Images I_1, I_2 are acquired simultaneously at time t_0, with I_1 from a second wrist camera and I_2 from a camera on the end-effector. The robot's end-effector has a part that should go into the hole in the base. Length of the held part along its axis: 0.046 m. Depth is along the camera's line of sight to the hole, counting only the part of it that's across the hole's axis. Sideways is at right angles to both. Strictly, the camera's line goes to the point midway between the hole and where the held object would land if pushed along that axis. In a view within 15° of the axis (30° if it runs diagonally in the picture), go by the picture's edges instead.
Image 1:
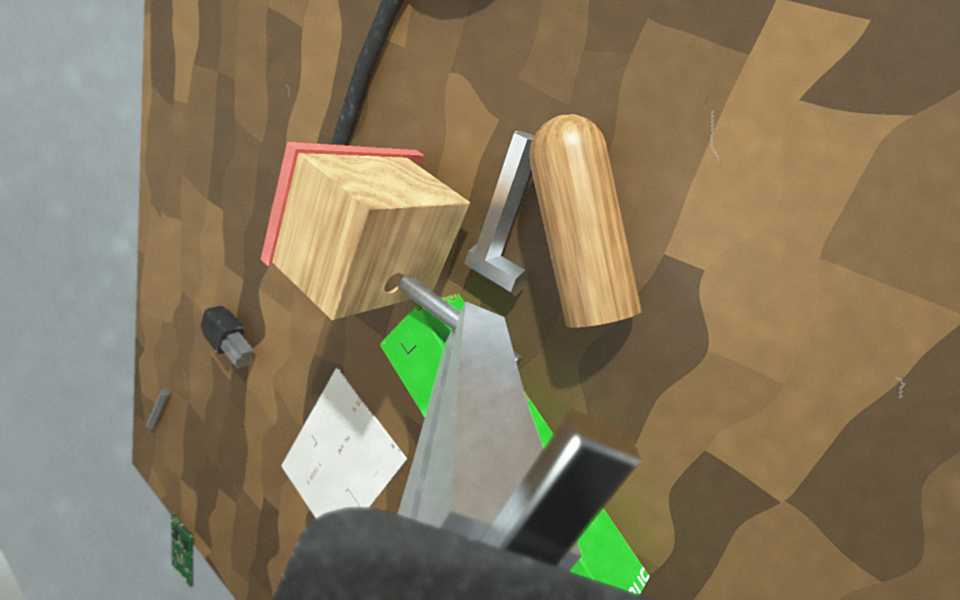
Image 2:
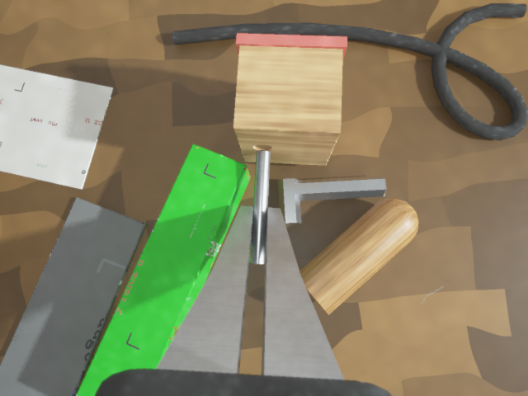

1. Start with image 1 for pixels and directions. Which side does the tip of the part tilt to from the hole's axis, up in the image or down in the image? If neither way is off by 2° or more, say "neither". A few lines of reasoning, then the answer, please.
Tip at [403, 281]
20 mm back along its center line: [449, 315]
If it were straight, that would be at [446, 317]
The difference has a component of 3.7 px up in the image
At about 3.19 px/mm, that's 3.7 / 3.19 = 1.2 mm
Its rear end leans asin(1.2 / 20) = 3° that way, so its tip points down in the image
=> down
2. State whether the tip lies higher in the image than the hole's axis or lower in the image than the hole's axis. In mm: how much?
higher, 2.4 mm
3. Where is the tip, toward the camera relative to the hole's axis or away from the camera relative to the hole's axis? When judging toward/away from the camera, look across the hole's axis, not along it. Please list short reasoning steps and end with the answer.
Image 1: tip at [403, 281], hole at [394, 283]
Image 2: tip at [263, 151], hole at [262, 147]
Let g be the gap along the axis, d the offset away from image 1's camera, and s the offset downward in image 1
s ≈ -2.4 mm
In image 1 it looks 2.0 mm out along the axis: 0.85 g + 0.53 d = 2.0
In image 2 it looks 0.3 mm across the axis (right is positive): -0.52 d - 0.85 s = 0.3
Solving: g = 0.3 mm, d = 3.3 mm
=> away
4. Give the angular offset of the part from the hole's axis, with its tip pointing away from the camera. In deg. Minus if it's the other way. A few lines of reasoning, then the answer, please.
If it were straight, the part would be seen about 59° from end-on
It's seen about 63° from end-on
Its rear end leans 63 - 59 = 4° away from the camera, so its tip points toward the camera
=> -4
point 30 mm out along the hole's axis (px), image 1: [459, 339]
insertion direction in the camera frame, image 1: [-0.72, -0.57, 0.40]
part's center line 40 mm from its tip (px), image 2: [258, 248]
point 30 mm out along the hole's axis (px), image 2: [258, 220]
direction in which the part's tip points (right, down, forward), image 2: [0.05, -1.00, 0.08]
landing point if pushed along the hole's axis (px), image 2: [263, 150]
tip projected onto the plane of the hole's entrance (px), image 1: [403, 281]
